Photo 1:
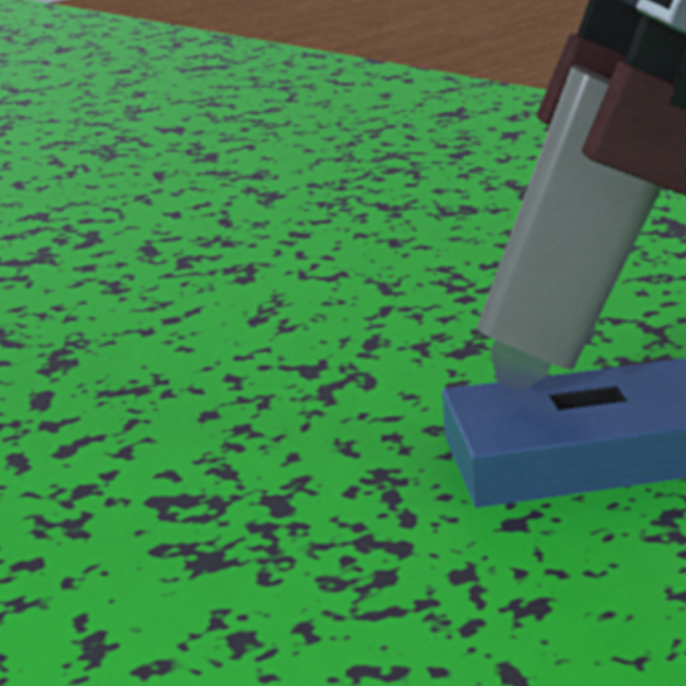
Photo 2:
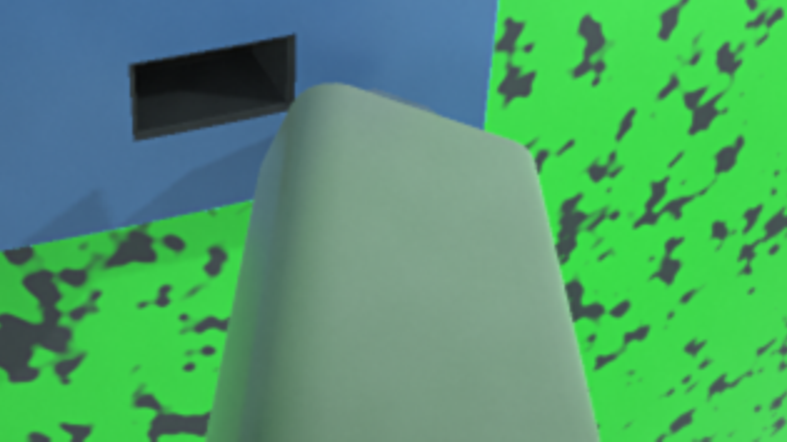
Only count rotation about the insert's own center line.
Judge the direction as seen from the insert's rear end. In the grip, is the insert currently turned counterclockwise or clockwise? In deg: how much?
clockwise, 23 degrees
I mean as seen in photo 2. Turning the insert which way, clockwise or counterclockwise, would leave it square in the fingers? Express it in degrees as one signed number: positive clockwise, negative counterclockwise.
-23
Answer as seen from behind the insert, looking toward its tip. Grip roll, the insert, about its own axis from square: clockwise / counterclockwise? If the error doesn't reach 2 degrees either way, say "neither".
clockwise
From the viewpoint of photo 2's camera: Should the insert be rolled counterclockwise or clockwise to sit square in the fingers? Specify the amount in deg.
counterclockwise, 23 degrees
